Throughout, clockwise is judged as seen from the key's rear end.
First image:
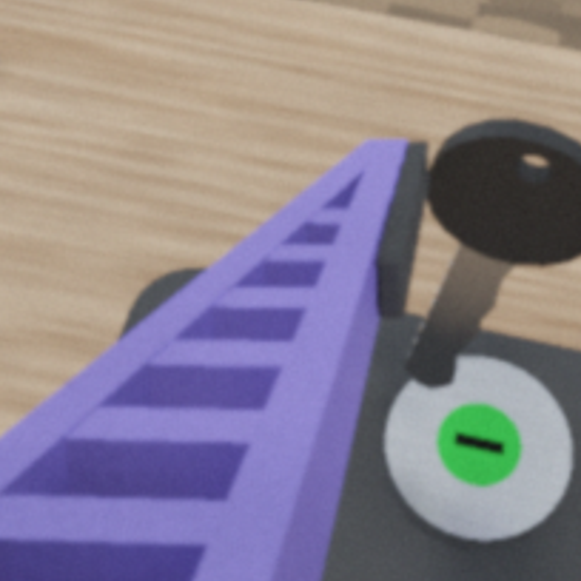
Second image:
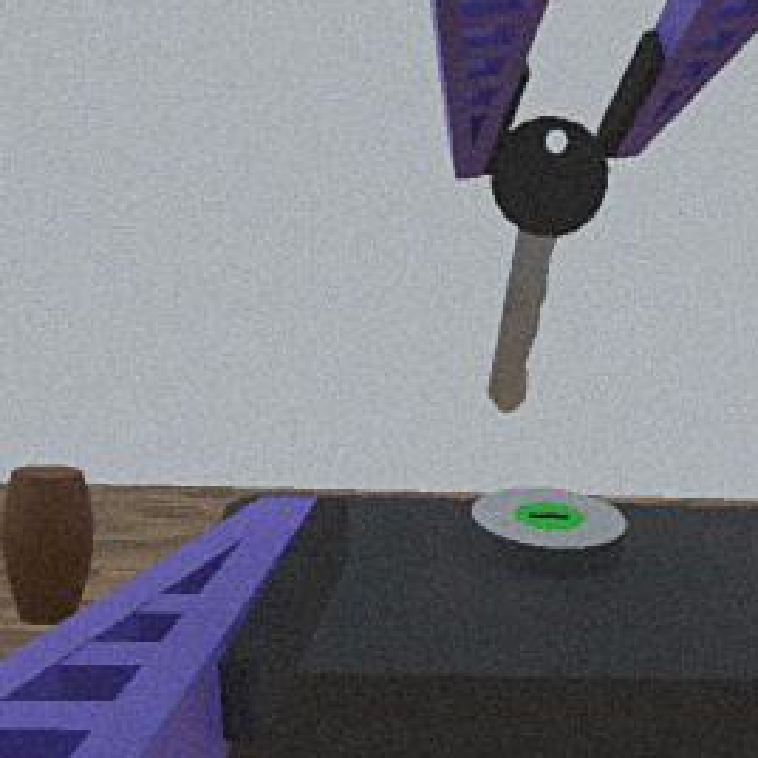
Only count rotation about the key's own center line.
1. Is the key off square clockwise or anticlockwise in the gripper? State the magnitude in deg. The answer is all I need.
Clockwise, 11.7°
